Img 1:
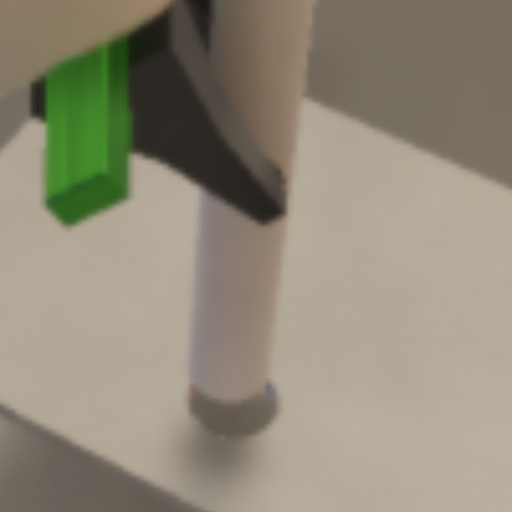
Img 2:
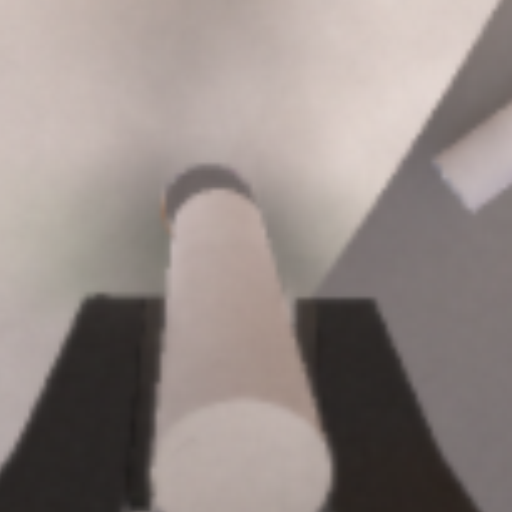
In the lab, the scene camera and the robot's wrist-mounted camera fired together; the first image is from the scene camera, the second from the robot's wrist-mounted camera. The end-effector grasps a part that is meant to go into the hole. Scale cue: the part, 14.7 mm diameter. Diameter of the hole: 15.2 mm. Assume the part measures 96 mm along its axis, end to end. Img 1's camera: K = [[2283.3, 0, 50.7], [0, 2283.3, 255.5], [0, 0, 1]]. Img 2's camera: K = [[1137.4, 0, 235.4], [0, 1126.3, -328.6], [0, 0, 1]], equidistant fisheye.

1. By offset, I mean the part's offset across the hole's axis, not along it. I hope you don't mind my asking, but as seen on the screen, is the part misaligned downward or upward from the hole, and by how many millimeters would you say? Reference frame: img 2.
Downward, 2 mm
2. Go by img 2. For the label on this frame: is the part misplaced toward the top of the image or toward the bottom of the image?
Bottom
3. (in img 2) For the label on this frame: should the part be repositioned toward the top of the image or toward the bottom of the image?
Top
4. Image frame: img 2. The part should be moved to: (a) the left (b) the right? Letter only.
a
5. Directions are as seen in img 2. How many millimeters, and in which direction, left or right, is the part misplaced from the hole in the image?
2 mm, right
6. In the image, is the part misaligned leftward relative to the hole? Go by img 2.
No
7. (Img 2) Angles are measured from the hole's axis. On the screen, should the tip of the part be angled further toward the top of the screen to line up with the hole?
No
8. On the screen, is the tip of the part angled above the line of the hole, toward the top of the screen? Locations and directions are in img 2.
Yes
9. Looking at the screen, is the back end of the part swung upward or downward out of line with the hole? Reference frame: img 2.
downward
